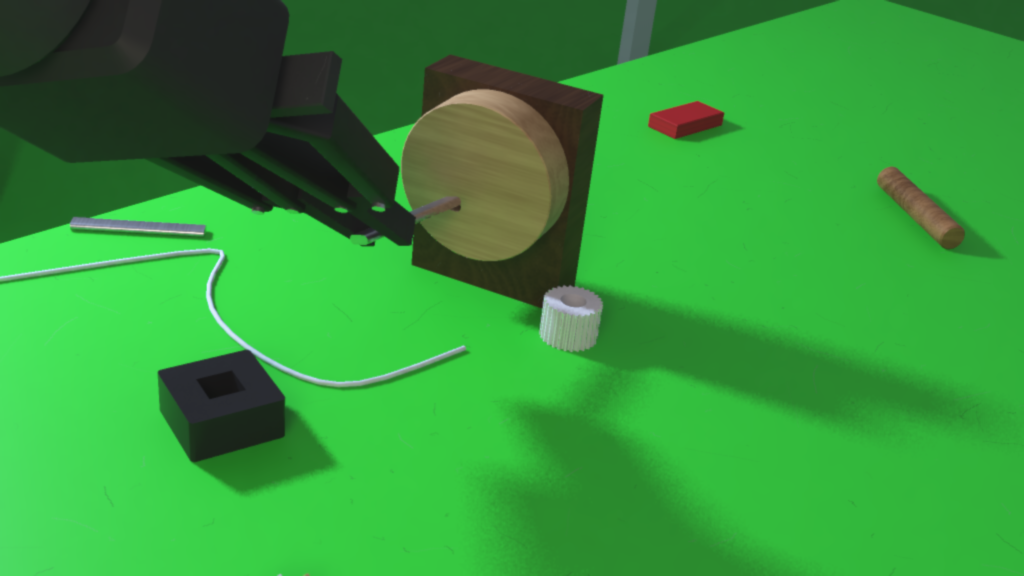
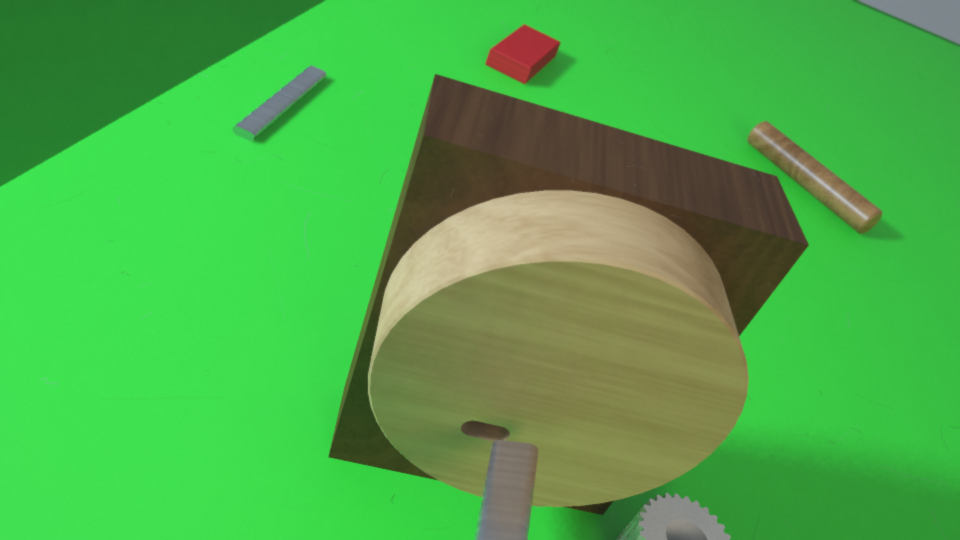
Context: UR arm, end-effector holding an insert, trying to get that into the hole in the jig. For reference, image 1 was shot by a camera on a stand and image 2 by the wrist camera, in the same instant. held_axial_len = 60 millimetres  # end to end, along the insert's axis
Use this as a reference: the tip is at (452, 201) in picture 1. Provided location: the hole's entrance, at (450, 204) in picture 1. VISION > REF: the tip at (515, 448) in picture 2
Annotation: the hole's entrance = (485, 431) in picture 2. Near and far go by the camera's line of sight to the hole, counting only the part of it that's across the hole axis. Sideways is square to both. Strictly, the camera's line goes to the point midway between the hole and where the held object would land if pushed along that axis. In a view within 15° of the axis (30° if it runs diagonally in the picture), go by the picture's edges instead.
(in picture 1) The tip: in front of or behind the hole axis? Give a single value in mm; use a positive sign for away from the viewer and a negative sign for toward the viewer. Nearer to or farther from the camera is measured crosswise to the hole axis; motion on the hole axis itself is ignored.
-7.1
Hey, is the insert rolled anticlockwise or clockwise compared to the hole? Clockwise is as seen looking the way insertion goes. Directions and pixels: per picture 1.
Anticlockwise
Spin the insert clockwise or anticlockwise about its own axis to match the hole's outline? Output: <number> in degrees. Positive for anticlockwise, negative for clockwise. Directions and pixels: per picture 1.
-18
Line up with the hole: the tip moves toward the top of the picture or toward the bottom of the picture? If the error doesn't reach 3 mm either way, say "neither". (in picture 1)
neither
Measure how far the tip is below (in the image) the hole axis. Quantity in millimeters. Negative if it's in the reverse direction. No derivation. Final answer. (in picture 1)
-0.8
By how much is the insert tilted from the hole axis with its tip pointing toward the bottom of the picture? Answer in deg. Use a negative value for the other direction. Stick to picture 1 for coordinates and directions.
9
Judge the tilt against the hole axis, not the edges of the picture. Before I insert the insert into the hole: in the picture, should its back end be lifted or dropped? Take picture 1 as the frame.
Dropped
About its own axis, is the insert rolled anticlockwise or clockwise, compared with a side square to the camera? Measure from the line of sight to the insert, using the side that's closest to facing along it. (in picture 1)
Clockwise
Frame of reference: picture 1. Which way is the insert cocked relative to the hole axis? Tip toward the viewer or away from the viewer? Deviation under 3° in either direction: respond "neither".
neither
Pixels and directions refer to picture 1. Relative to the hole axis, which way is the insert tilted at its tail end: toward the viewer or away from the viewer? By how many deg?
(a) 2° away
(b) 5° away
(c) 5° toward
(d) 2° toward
a
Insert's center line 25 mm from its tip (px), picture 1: (415, 216)
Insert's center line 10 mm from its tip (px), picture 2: (508, 491)
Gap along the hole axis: 7.1 mm
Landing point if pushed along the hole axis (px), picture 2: (515, 418)
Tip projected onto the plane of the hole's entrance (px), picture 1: (460, 195)
